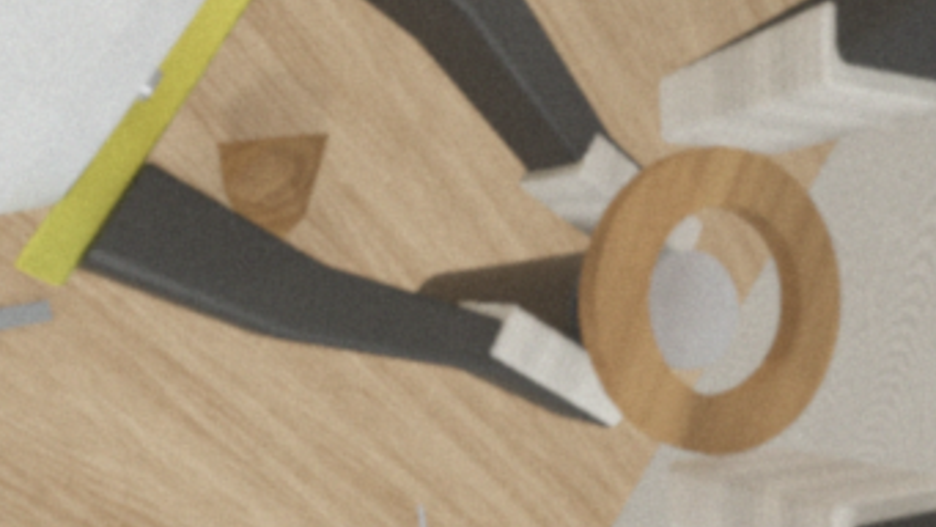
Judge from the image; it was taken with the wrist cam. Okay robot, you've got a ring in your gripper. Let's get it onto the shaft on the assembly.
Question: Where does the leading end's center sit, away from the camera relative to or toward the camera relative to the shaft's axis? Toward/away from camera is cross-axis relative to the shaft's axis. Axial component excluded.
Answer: Toward
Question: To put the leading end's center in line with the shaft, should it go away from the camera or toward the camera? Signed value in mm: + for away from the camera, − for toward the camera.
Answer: 13.8
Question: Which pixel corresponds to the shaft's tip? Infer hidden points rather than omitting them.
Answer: (692, 309)
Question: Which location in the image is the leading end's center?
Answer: (709, 300)
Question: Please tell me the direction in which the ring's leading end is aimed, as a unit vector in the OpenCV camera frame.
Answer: [-0.49, -0.01, 0.87]
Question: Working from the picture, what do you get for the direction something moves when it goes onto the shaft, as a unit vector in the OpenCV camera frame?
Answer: [-0.51, 0.02, 0.86]
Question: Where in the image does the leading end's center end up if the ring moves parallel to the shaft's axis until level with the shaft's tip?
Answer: (629, 303)
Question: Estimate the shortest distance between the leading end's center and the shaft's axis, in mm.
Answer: 13.8 mm
